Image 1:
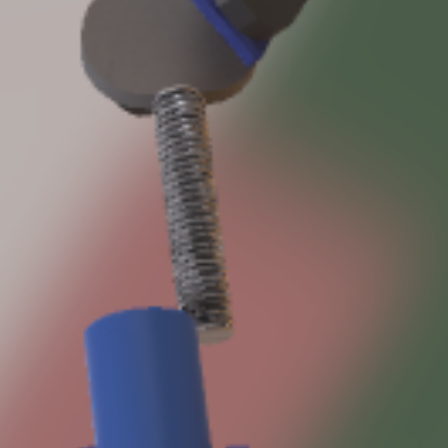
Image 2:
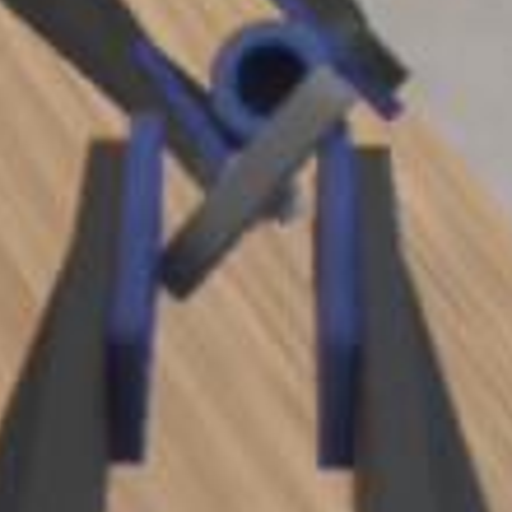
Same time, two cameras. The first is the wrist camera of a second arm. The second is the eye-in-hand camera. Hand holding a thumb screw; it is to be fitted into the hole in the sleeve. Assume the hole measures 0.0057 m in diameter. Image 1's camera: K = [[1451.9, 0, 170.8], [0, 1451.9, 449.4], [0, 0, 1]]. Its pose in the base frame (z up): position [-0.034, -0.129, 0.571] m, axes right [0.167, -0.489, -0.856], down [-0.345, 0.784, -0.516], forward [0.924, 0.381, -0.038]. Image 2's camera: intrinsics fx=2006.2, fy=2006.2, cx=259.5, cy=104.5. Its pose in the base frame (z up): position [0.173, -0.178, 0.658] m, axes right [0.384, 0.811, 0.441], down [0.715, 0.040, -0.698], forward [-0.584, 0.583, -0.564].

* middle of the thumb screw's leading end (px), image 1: [208, 337]
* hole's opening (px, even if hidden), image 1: [139, 325]
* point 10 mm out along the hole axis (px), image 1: [126, 215]
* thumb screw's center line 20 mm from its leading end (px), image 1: [182, 131]
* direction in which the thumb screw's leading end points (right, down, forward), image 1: [0.11, 0.97, -0.23]
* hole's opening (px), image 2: [271, 80]
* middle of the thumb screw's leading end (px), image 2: [267, 190]
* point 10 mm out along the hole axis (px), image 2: [267, 71]
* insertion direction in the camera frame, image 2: [0.03, 0.05, 1.00]
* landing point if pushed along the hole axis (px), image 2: [267, 190]
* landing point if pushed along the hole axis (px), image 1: [208, 338]
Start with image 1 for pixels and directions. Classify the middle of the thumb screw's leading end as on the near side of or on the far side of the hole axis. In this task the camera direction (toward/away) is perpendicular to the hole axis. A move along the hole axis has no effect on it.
far side
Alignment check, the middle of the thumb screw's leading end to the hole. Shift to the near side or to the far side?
near side
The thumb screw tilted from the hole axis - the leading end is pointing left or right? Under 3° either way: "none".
none
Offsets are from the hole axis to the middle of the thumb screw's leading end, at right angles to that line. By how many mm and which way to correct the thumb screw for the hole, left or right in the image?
5.8 mm left
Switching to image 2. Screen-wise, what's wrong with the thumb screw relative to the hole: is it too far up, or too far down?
It's too far down on the screen.
